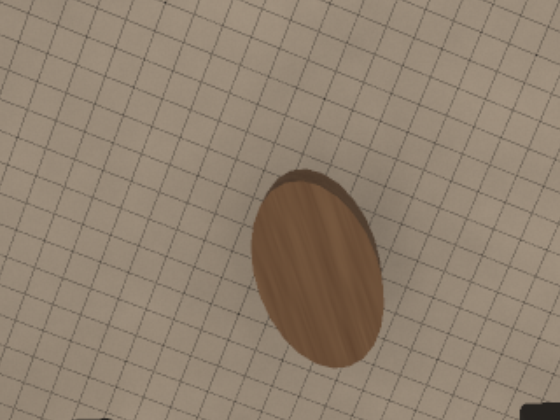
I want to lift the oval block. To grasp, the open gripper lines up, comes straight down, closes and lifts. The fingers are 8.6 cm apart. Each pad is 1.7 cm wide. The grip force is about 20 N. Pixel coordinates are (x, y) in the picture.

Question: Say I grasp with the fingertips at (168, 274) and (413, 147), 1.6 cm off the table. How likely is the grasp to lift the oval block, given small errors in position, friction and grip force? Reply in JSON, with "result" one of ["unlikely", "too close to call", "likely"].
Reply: {"result": "likely"}
